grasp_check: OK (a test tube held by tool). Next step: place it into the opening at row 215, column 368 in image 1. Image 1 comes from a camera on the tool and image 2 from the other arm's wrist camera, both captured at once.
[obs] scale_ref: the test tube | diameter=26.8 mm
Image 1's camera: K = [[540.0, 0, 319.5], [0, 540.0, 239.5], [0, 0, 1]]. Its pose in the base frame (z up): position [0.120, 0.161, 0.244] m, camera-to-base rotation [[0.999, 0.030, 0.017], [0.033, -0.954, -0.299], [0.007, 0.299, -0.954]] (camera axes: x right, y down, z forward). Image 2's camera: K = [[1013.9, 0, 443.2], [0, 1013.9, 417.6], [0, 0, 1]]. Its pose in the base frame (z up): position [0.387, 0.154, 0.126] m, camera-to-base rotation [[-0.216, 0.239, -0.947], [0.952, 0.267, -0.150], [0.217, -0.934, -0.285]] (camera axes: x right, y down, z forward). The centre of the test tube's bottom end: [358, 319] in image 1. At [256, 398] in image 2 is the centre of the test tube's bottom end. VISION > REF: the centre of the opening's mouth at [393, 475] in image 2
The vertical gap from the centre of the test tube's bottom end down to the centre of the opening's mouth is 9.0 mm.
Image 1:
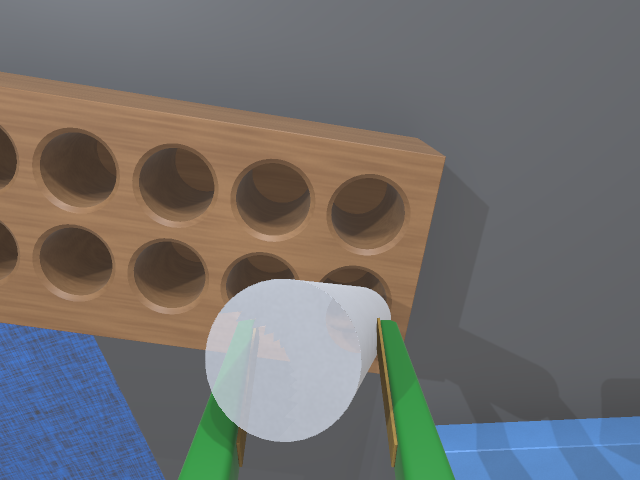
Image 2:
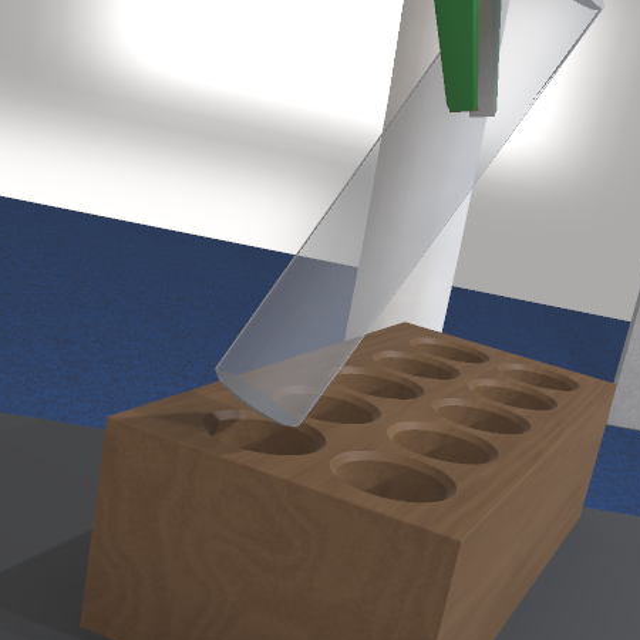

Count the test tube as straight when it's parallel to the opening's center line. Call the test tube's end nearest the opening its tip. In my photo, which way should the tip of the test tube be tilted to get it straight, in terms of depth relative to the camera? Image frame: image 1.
Toward the camera
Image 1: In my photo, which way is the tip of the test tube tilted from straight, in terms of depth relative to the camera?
Away from the camera
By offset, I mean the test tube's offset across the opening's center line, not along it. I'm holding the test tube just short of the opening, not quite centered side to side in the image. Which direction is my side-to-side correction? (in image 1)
Rightward.
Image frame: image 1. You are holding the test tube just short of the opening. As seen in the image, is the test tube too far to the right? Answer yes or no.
No
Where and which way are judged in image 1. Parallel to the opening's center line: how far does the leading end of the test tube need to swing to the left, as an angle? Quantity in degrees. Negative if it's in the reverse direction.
+4
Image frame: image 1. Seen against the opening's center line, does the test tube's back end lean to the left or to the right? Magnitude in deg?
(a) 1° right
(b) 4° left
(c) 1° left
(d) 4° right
b
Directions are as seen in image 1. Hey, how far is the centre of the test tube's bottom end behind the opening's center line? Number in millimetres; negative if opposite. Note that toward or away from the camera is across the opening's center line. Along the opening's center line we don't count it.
+39.3
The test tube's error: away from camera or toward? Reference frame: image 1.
Away from the camera.
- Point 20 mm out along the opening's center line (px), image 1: [373, 229]
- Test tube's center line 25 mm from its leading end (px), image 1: [351, 322]
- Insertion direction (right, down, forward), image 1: [-0.01, -0.30, 0.95]
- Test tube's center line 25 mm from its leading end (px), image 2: [310, 323]
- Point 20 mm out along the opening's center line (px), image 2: [409, 403]
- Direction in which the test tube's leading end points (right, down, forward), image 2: [-0.60, 0.79, 0.14]
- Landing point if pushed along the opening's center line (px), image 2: [250, 430]
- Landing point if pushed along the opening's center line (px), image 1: [356, 310]
